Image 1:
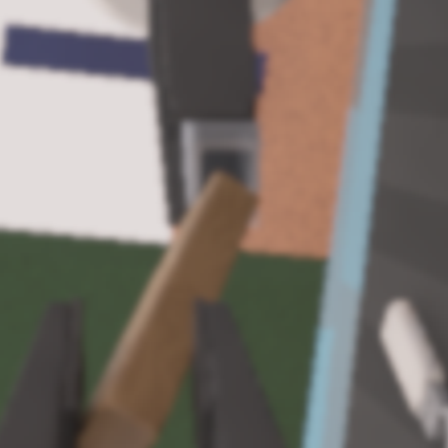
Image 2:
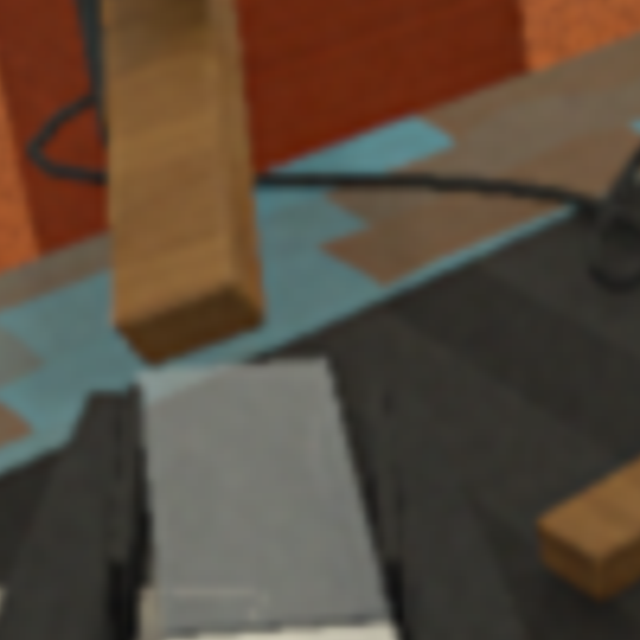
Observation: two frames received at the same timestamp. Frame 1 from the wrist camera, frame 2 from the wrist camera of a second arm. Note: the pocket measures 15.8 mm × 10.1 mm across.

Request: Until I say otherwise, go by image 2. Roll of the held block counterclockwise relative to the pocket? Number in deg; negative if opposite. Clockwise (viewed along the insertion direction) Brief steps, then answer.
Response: Across its tip, its midline runs from (134, 349) to (248, 307)
Matched to the pocket, that would run from (126, 331) to (254, 325)
So it's rolled about 27° clockwise
So: -27
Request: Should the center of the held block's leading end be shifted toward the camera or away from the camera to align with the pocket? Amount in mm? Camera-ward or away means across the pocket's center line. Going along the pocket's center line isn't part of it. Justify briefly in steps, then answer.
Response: Image 2: tip at (190, 328), pocket at (232, 419)
Image 1: tip at (221, 211), pocket at (225, 185)
Let g be the gap along the axis, d the offset away from image 2's camera, and s the offset to the right in image 2
s ≈ -2.9 mm
In image 2 it looks 10.4 mm out along the axis: 0.59 g - 0.81 d - 0.01 s = 10.4
In image 1 it looks -1.2 mm across the axis (right is positive): 0.97 d - 0.25 s = -1.2
Solving: g = 14.9 mm, d = -2.0 mm
So: away, 2.0 mm
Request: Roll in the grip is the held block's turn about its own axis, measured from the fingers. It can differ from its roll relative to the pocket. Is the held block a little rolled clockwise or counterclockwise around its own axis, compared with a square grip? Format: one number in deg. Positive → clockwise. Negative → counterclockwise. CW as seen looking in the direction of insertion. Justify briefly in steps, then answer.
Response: Across its tip, its midline runs from (134, 349) to (248, 307)
Square in the fingers, that would run from (126, 331) to (254, 325)
So it's rolled about 27° clockwise
So: 27
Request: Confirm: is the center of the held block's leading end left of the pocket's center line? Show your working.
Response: Tip at (190, 328), pocket at (232, 419)
Gap along the axis ≈ 14.8 mm
Pushed straight in, it lands at (202, 408)
Its miss has a component of 28.3 px left
Scale that way ≈ 9.78 px/mm
Offset = 28.3 / 9.78 = 2.9 mm
So: yes
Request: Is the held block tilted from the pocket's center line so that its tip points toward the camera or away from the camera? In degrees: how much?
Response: away, 17 degrees
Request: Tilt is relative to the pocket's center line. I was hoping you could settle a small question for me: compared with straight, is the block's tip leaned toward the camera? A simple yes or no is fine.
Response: No
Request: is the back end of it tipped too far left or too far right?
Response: right
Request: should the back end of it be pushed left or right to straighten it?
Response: left
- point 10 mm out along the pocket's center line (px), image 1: (228, 212)
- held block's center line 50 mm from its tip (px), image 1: (138, 385)
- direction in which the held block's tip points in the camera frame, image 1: [0.31, -0.46, 0.83]
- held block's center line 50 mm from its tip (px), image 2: (170, 20)
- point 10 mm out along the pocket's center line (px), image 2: (223, 364)
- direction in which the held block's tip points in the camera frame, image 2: [0.08, 0.68, -0.72]
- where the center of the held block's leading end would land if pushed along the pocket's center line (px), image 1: (217, 170)
